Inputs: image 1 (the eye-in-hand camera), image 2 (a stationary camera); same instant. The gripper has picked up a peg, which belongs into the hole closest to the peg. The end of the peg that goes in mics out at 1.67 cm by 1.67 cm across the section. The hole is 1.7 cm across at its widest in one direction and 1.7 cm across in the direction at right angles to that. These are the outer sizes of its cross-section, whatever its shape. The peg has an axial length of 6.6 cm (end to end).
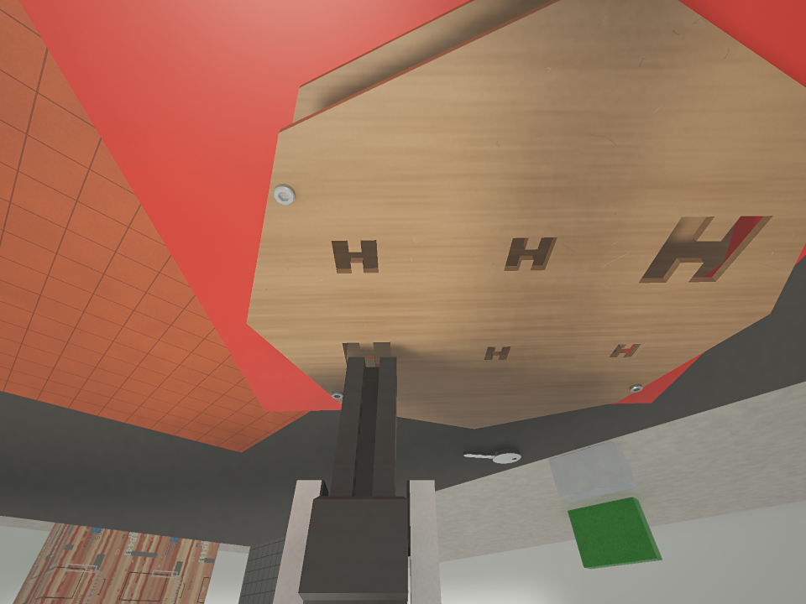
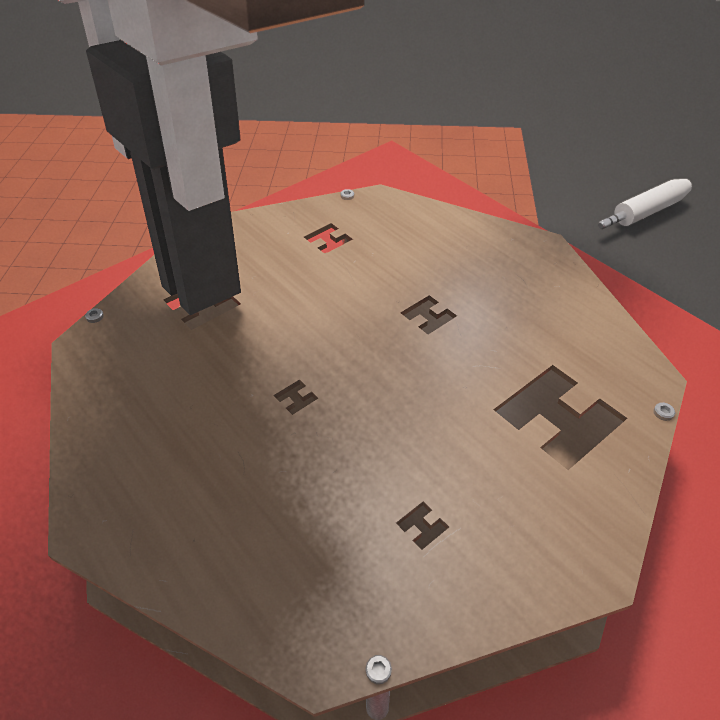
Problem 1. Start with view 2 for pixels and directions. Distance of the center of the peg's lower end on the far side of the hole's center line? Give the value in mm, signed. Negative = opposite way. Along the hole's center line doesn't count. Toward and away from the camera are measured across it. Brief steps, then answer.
View 2: leading end at [201, 289], hole at [202, 301]
View 1: leading end at [373, 371], hole at [367, 356]
Let g be the gap along the axis, d the offset away from view 2's camera, and s the offset to the right in view 2
s ≈ 0.7 mm
In view 2 it looks 3.5 mm out along the axis: 0.76 g + 0.66 d = 3.5
In view 1 it looks 2.3 mm across the axis (right is positive): -0.96 d + 0.27 s = 2.3
Solving: g = 6.5 mm, d = -2.2 mm
Answer: -2.2
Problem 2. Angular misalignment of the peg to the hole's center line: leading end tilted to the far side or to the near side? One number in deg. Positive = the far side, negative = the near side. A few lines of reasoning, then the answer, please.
If it were straight, the peg would be seen about 50° from end-on
It's seen about 53° from end-on
Its tail end leans 53 - 50 = 3° to the far side, so its leading end points to the near side
Answer: -3
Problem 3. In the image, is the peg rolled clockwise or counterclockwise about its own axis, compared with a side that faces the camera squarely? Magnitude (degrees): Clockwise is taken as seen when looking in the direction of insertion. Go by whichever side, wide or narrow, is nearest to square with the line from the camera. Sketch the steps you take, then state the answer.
Across its leading end, its midline runs from [175, 300] to [226, 278]
Square to the camera, that would run from [172, 293] to [230, 285]
So it's rolled about 24° counterclockwise
Answer: 24° counterclockwise
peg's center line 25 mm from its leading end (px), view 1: [369, 437]
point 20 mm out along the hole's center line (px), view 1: [365, 406]
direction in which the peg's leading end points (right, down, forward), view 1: [0.00, -0.69, 0.72]
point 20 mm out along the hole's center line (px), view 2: [188, 248]
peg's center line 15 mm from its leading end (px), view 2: [193, 246]
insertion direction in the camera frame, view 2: [0.01, 0.67, 0.74]
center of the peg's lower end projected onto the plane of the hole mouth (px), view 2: [205, 305]
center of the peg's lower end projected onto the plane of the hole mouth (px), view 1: [374, 356]
